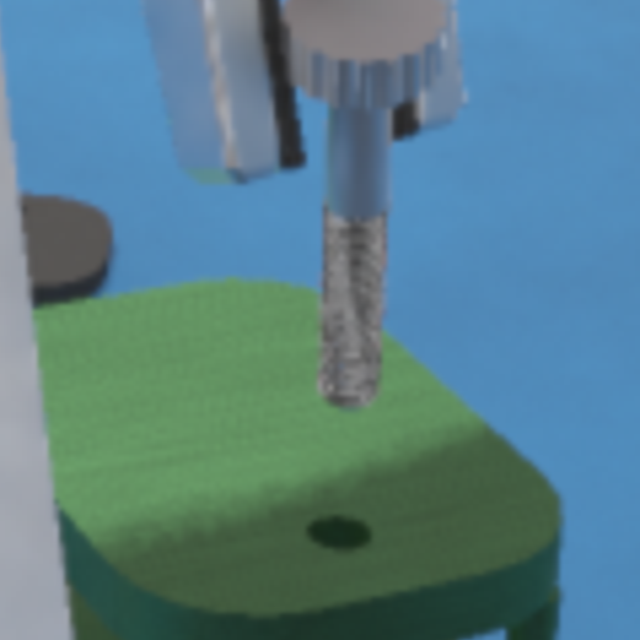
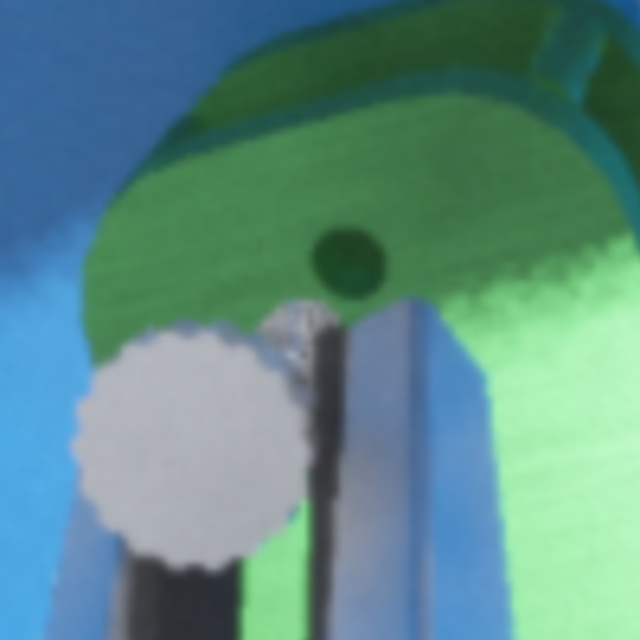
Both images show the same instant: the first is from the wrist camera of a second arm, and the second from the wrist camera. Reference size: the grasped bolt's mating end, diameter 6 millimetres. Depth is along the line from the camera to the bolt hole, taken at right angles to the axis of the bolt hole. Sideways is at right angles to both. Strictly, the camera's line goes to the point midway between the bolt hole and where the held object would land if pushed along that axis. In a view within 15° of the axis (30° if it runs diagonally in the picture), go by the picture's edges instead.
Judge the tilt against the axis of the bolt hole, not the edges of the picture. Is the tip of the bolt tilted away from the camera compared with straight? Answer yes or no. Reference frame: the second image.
yes
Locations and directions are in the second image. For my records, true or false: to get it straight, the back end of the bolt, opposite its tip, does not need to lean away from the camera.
False
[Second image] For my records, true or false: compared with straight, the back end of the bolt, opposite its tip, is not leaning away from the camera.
True
